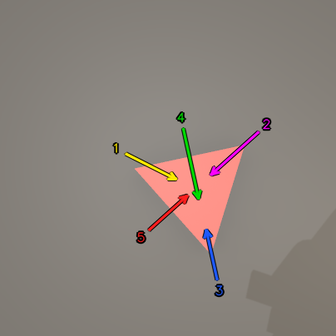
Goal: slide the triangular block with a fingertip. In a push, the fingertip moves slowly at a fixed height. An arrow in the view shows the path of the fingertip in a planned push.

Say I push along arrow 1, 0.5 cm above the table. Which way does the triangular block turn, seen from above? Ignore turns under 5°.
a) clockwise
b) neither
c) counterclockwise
c
